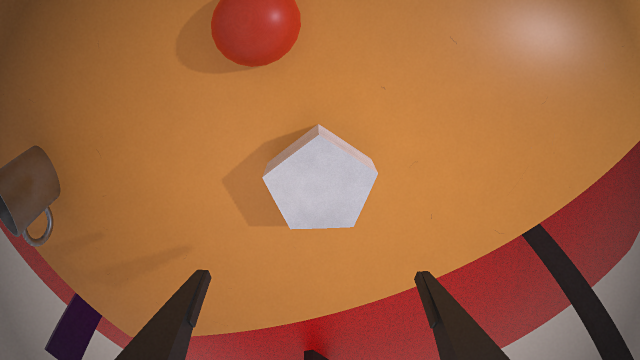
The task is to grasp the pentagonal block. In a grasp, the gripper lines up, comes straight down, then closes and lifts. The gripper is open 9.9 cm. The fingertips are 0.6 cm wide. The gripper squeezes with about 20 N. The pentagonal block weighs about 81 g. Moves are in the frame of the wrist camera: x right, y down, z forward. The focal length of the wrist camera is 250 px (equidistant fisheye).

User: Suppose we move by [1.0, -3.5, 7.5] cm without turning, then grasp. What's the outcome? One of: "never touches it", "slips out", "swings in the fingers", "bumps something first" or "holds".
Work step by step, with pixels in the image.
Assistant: Open fingertips: [261, 193] and [393, 194]
Their height above the table: 1.3 cm
Way in: clear.
The fingers overlap it by 1.0 cm from their tips.
Width at the pads: 6.3 cm
Once gripped, the pads press on it about 20° from head-on.
Weight: about 81 g
Center of mass: [320, 183], 0.9 cm horizontally from the middle of where it's gripped
The pads can hold that.
Answer: holds

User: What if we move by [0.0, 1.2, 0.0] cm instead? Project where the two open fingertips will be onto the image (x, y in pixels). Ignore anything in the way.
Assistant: [213, 295] and [412, 296]

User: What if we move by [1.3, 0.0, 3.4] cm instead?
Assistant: [253, 255] and [415, 254]
